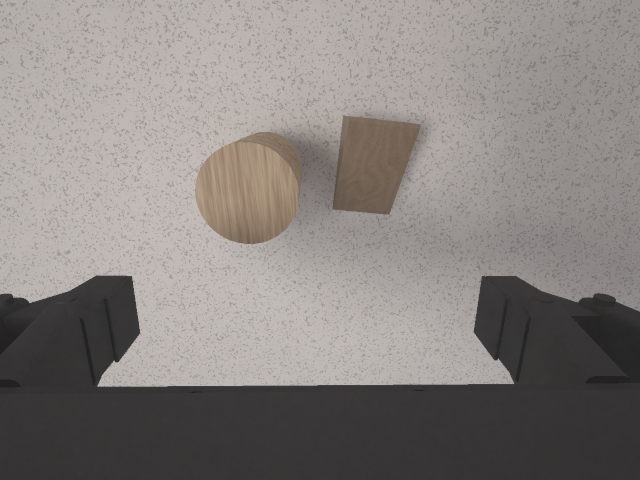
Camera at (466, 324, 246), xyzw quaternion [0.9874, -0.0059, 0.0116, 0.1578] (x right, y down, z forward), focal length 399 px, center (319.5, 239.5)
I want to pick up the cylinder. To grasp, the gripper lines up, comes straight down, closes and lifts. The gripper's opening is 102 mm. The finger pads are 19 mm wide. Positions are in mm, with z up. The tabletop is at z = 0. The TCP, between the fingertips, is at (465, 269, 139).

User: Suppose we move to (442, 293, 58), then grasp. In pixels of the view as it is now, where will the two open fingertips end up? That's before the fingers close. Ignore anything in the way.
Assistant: (150, 177) and (367, 179)

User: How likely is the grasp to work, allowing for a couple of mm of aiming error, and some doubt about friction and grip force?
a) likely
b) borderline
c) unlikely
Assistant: a

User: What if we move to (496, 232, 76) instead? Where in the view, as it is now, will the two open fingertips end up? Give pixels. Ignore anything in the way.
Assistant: (269, 311) and (481, 310)

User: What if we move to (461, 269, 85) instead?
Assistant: (179, 246) and (419, 246)
